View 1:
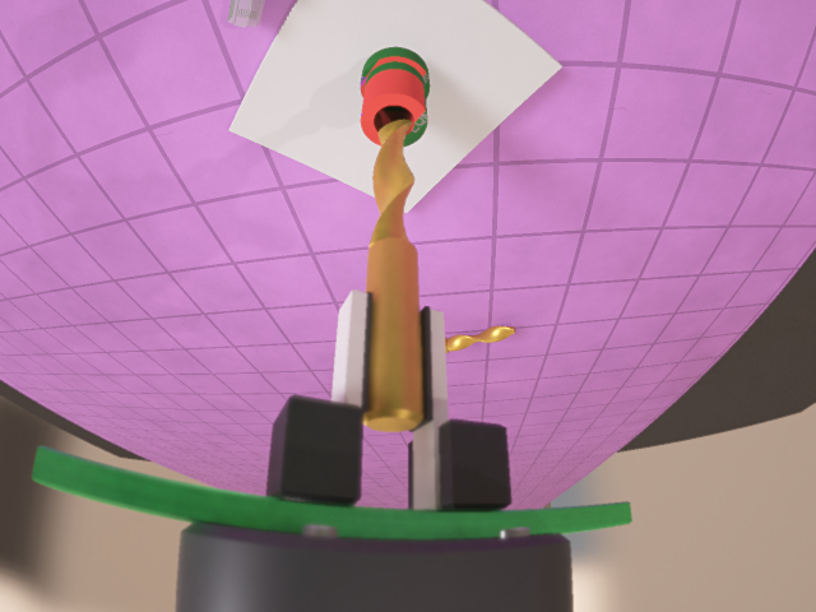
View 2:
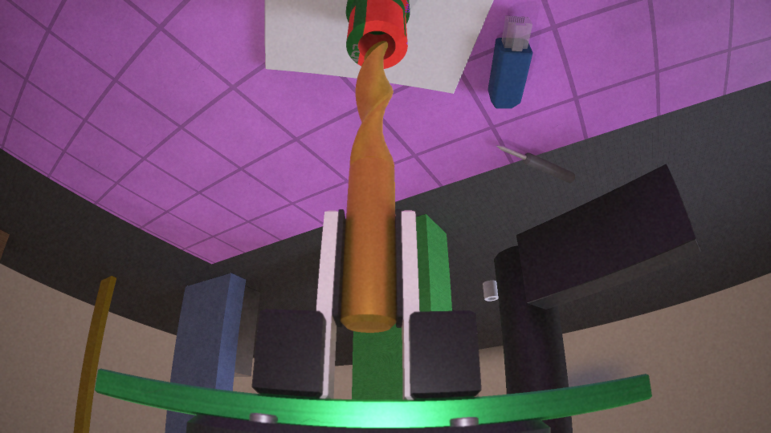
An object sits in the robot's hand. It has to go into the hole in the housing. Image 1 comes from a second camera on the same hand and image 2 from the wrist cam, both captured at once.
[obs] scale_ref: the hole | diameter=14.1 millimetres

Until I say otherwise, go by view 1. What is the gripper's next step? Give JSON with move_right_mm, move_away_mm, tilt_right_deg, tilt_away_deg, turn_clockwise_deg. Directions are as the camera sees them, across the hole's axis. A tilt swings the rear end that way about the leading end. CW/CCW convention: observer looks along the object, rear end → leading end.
{"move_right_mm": -0.3, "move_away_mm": -0.1, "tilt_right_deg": 0, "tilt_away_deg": 0, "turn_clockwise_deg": 0}
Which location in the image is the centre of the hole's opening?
(394, 122)
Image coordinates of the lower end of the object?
(394, 128)
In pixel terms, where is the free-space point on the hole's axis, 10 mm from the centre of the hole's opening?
(393, 138)
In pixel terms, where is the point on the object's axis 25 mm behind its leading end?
(394, 175)
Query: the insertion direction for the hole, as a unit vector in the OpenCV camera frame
[-0.01, -0.84, 0.55]
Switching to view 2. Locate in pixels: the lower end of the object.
(375, 52)
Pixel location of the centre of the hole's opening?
(376, 46)
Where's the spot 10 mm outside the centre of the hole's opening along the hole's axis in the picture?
(376, 61)
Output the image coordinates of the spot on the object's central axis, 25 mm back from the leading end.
(374, 96)
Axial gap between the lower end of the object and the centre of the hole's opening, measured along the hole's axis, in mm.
4.0 mm
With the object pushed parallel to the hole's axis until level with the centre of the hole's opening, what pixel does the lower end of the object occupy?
(375, 46)
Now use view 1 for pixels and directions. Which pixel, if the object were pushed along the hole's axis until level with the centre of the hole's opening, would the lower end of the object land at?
(395, 122)
